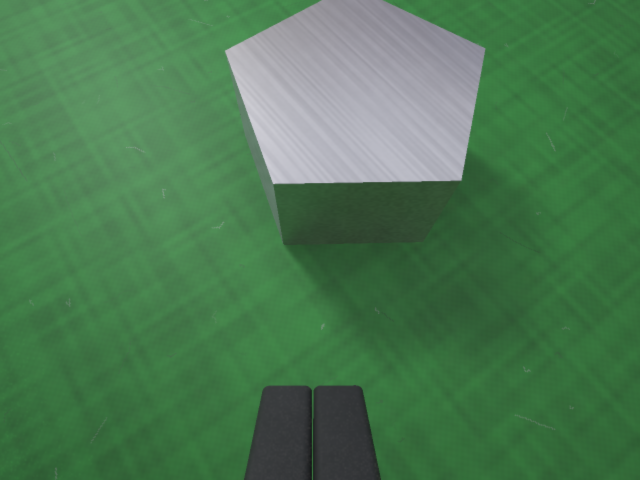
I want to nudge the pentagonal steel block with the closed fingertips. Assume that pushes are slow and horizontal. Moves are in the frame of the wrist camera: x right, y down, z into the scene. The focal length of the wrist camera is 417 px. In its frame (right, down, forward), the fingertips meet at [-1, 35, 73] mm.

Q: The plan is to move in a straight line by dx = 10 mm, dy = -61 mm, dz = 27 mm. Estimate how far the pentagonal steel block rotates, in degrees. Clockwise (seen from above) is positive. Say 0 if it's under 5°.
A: 0

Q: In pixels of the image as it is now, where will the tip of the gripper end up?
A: [356, 129]

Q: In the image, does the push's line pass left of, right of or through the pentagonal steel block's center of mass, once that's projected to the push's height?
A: Through it

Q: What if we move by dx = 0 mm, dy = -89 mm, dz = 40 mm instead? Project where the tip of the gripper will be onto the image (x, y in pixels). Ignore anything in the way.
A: [315, 38]
